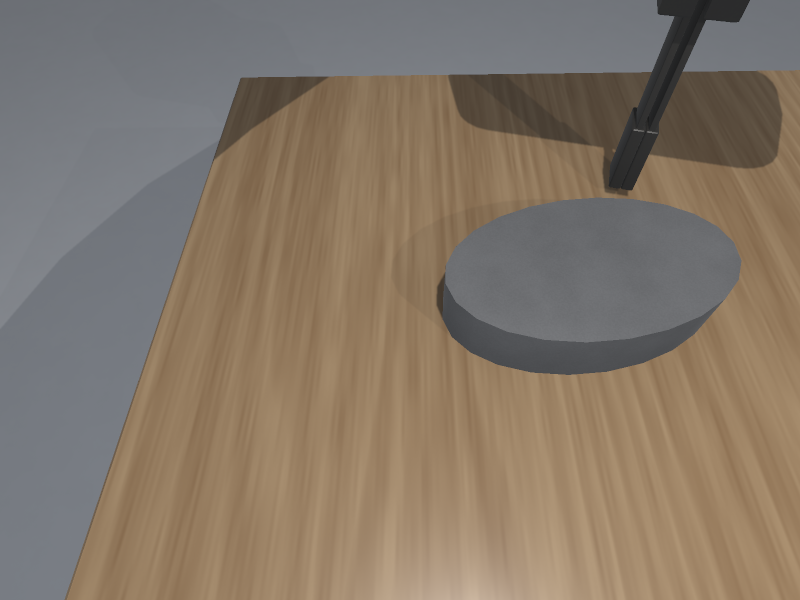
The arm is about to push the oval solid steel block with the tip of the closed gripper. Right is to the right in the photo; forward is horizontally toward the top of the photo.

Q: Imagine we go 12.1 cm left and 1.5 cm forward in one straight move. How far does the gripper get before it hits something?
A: All the way
